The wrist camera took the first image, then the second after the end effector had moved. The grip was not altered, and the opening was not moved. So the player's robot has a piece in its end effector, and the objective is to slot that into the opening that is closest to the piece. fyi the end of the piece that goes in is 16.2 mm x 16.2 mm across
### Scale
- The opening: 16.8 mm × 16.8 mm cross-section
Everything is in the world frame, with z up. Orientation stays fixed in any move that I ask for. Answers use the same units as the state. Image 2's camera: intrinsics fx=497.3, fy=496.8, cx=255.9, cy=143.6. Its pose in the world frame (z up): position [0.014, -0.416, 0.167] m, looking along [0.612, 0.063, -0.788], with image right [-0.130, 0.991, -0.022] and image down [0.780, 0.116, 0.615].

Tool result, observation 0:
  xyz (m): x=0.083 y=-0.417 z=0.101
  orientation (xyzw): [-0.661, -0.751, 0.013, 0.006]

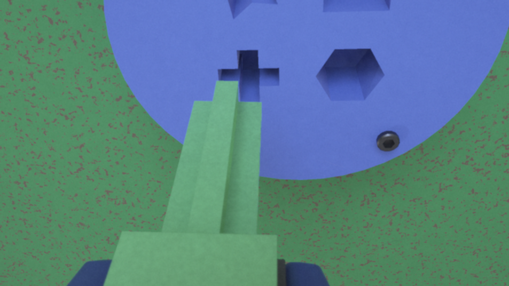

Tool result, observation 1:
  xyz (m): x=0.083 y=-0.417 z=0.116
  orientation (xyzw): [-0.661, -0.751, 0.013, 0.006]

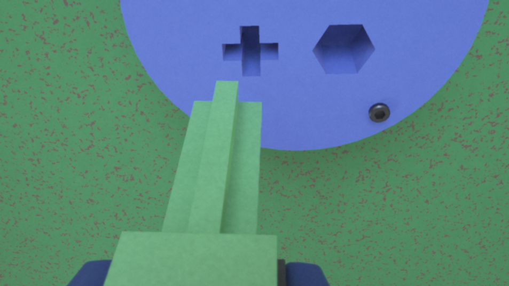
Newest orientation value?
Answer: [-0.661, -0.751, 0.013, 0.006]
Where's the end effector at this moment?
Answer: x=0.083 y=-0.417 z=0.116
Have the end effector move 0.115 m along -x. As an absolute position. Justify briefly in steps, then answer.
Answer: Now at x=0.083 y=-0.417 z=0.116
Move by x=-0.115 y=0.000 z=0.000
x: 0.083 - 0.115 = -0.032
y: -0.417 + 0.000 = -0.417
z: 0.116 + 0.000 = 0.116
So: x=-0.032 y=-0.417 z=0.116
